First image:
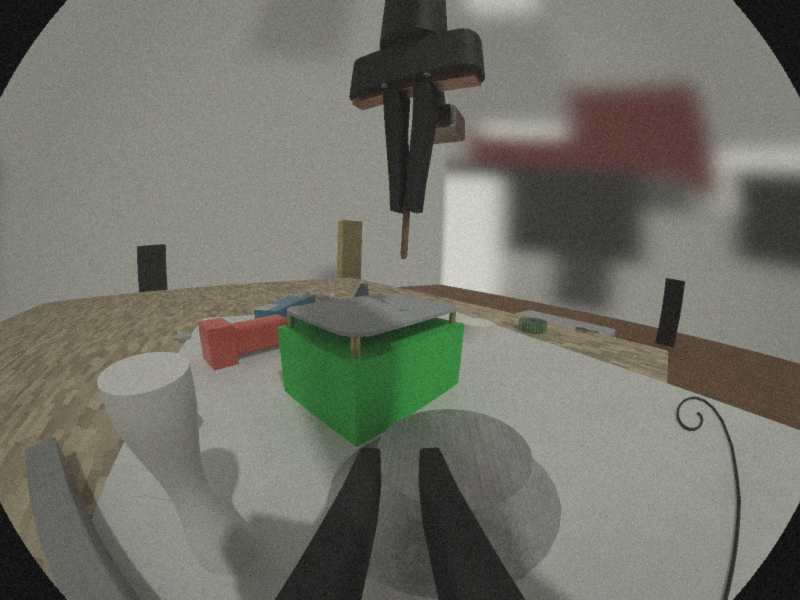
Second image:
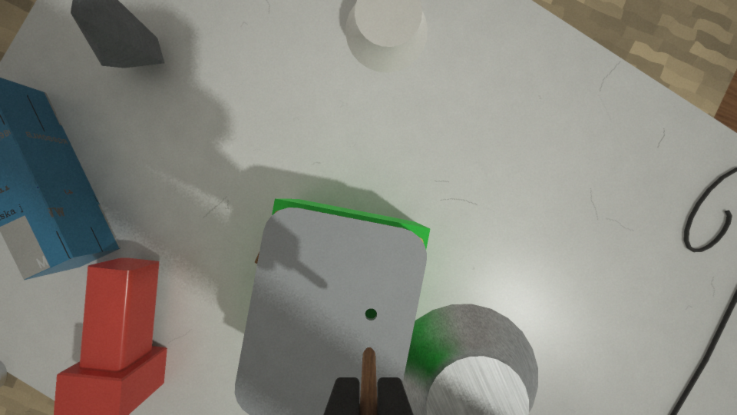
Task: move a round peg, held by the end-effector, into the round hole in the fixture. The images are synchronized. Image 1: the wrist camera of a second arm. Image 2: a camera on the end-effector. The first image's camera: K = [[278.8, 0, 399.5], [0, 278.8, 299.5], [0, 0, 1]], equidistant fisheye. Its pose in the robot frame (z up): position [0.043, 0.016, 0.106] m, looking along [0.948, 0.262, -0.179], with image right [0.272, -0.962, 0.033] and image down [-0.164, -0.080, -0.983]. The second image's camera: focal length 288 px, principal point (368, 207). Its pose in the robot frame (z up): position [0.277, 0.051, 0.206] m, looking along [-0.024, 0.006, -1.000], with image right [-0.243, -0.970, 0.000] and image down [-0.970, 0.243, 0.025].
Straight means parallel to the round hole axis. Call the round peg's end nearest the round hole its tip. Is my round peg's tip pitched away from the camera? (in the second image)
Yes.
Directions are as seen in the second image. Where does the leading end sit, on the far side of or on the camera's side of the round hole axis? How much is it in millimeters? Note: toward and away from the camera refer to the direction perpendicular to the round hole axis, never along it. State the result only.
0 mm
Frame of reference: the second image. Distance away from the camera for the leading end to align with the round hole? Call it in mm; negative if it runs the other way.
0
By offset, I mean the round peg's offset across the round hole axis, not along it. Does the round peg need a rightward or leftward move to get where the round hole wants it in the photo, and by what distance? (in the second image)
Rightward, 1 mm
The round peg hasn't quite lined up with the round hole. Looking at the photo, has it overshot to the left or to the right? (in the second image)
It has overshot to the left.
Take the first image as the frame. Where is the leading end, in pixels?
(403, 258)
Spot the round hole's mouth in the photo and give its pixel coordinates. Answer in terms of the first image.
(403, 310)
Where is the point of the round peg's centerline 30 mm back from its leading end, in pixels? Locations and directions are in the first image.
(406, 214)
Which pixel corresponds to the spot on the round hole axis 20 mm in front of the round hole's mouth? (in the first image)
(404, 280)
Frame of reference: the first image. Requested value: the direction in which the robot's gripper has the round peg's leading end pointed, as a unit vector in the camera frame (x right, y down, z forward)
[-0.06, 0.99, 0.12]
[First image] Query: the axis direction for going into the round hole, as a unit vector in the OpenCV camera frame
[-0.03, 0.98, 0.18]
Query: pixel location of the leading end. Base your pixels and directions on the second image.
(369, 351)
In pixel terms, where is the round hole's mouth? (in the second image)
(371, 314)
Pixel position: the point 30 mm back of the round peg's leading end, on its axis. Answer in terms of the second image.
(368, 402)
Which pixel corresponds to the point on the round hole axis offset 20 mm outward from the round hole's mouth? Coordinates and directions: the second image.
(371, 333)
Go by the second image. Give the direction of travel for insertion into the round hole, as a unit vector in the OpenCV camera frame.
[0.00, -0.02, 1.00]
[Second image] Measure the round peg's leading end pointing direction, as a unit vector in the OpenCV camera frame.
[0.01, 0.05, 1.00]
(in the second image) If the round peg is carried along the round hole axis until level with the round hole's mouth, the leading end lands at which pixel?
(369, 314)
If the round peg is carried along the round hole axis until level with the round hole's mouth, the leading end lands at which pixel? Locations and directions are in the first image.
(401, 310)
